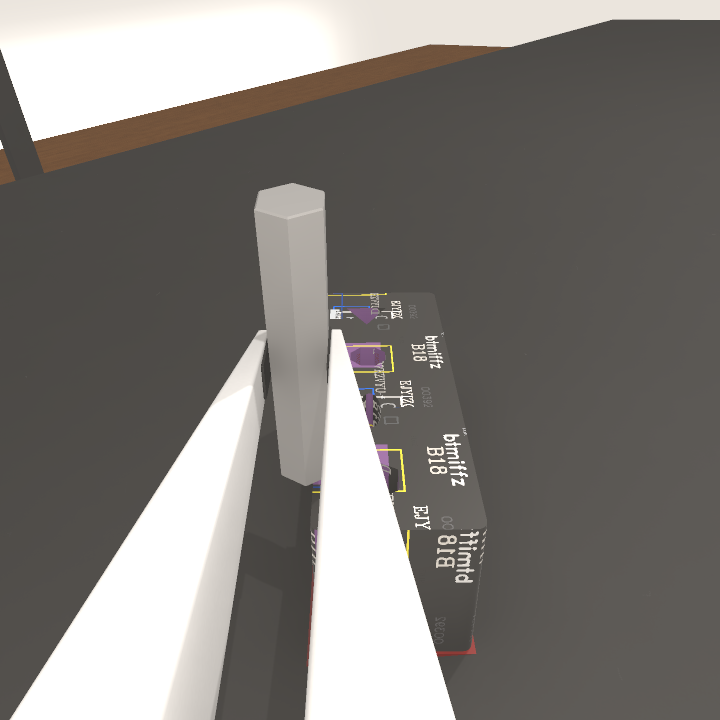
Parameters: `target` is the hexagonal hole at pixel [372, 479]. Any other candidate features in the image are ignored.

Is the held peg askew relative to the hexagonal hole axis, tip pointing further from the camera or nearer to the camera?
further
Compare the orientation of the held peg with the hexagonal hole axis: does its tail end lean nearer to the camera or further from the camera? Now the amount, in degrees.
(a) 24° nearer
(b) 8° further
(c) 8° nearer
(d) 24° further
c
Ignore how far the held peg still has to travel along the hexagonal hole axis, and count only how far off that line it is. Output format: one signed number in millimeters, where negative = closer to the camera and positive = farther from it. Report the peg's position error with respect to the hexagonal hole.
1
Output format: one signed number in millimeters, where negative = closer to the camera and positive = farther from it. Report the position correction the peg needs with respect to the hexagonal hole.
-1
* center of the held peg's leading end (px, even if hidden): (307, 464)
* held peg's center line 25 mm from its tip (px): (303, 403)
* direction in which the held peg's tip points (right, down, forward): [-0.01, 0.77, 0.64]
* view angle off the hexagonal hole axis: 48°
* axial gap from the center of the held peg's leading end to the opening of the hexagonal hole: 5 mm
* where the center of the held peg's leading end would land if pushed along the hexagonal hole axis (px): (308, 478)
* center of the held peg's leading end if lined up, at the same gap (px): (372, 465)
